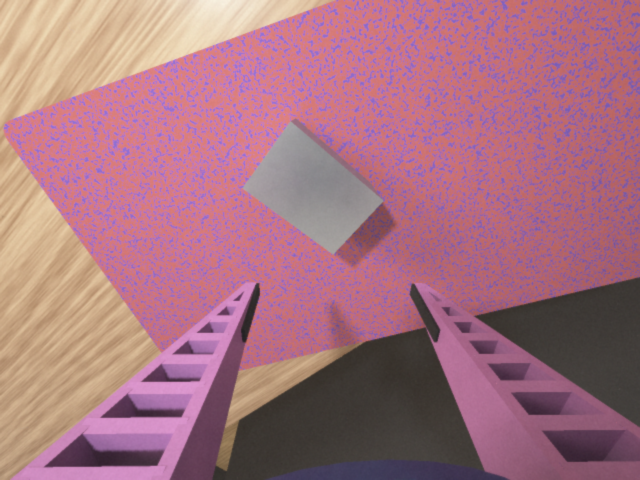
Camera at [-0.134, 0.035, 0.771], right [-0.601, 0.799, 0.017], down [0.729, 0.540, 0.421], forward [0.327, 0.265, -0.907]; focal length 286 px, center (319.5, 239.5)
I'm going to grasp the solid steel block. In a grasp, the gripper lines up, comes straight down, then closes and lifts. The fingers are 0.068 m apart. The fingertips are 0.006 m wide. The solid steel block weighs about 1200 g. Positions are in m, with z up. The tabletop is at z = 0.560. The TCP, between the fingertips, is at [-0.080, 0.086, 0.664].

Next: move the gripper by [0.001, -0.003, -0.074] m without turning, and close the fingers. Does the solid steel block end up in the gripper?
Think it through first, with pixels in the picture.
Open fingertips: [273, 225] and [372, 225]
Their height above the table: 0.029 m
Way in: clear.
The fingers overlap it by 0.018 m from their tips.
They meet a corner or a slope.
That's too steep for friction to hold.
Answer: No.

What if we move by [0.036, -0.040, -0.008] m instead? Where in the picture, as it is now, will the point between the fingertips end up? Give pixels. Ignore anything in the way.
[222, 289]

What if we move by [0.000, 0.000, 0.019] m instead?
[338, 316]
